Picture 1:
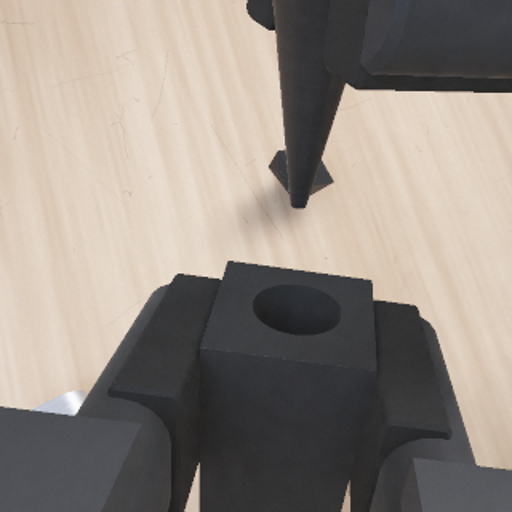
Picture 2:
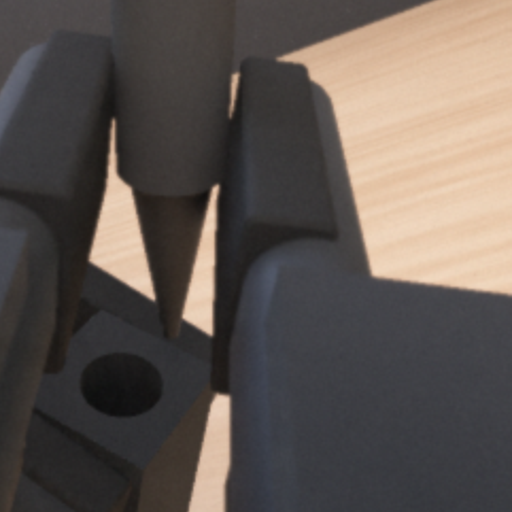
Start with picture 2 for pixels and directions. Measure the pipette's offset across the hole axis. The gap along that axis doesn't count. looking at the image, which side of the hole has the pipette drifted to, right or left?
right
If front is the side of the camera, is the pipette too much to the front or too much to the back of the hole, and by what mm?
Too much to the front, 1.1 mm.
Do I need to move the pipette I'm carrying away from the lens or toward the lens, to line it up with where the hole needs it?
I need to move it away from the lens.
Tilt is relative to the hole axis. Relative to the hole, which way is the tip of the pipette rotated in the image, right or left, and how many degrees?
Right, 7 degrees
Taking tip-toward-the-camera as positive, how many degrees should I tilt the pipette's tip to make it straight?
-3 degrees
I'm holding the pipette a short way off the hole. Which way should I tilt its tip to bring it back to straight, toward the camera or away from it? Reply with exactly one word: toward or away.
away
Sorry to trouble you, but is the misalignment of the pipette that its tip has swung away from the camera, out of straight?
No
